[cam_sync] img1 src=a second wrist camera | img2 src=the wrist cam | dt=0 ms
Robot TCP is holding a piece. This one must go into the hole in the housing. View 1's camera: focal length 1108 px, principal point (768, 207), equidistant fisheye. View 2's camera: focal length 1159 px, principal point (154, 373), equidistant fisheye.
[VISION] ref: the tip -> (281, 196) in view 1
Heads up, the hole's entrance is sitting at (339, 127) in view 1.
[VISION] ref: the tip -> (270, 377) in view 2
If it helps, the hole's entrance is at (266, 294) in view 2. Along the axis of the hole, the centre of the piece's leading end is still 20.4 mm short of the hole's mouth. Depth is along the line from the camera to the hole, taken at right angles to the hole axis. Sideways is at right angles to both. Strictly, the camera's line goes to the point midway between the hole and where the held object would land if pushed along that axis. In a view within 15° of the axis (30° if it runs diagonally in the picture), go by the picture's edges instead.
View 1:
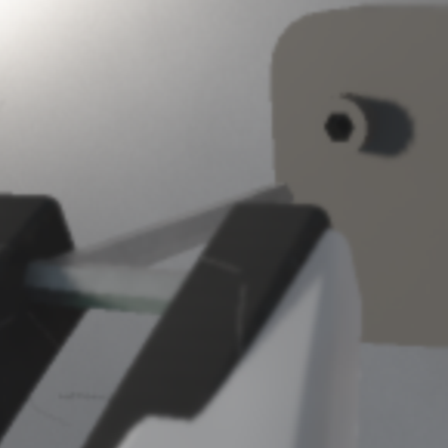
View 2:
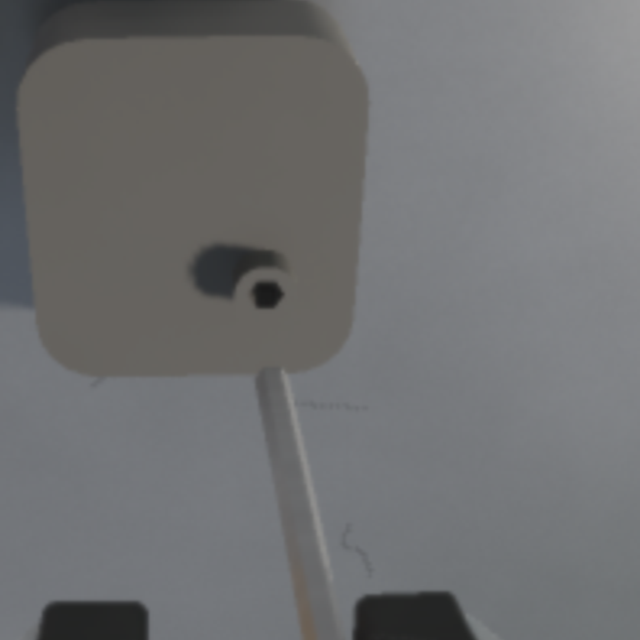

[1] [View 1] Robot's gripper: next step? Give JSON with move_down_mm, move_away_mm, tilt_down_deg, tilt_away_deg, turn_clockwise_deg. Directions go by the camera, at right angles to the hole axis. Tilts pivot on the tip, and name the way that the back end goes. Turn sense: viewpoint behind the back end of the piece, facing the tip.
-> {"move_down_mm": -4.0, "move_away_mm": -0.5, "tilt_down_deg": 4, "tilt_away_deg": -2, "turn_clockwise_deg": 0}
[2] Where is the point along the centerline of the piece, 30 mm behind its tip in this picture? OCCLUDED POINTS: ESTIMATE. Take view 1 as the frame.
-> (110, 259)
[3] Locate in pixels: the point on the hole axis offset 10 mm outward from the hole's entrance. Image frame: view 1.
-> (306, 141)
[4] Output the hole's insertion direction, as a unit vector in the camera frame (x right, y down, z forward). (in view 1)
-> [-0.01, -0.22, 0.97]
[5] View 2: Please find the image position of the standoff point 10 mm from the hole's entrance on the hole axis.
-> (273, 347)
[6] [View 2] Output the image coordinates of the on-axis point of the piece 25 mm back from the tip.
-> (313, 584)
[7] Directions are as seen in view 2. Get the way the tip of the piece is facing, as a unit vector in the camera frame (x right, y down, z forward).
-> [-0.06, -0.63, 0.78]
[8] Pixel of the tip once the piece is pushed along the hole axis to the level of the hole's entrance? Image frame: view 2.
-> (255, 264)
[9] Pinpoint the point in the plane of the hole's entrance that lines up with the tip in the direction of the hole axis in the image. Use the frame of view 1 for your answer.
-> (350, 159)
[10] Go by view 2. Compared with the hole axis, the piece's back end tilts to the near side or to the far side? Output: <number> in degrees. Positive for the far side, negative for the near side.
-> 4
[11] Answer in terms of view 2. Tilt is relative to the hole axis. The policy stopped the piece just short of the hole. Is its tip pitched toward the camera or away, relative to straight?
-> Its tip is pitched toward the camera.
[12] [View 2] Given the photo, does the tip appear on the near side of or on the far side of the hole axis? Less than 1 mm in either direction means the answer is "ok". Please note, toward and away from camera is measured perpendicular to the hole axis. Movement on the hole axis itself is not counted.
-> near side
